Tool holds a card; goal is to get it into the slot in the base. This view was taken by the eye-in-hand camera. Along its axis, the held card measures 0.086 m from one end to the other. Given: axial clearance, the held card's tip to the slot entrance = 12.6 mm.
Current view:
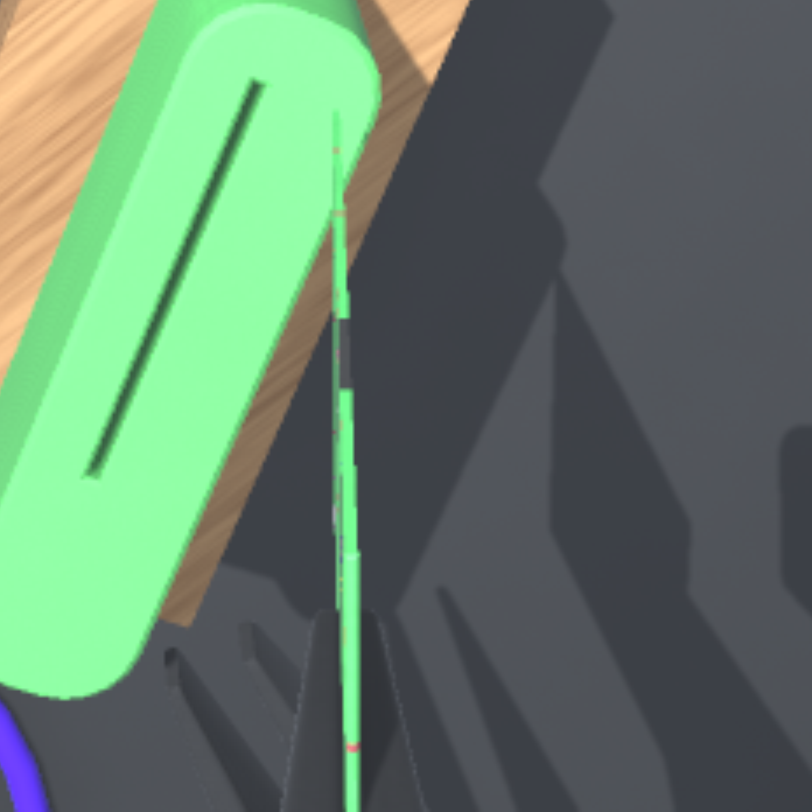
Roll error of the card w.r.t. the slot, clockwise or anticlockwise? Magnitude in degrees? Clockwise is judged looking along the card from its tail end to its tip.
23° anticlockwise
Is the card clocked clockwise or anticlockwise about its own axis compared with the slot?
Anticlockwise
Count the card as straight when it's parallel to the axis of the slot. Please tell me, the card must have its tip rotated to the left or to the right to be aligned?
To the left.
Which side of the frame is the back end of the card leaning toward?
Left
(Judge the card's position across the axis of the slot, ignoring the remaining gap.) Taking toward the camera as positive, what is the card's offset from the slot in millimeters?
-1.6 mm
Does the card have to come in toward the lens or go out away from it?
in
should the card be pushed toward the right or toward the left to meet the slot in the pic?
toward the left
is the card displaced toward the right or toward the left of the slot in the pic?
toward the right
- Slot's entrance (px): [173, 288]
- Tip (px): [337, 334]
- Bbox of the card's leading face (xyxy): [331, 121, 342, 533]
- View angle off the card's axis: 27°
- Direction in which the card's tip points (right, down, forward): [-0.02, -0.28, 0.96]
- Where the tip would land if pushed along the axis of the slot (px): [328, 285]
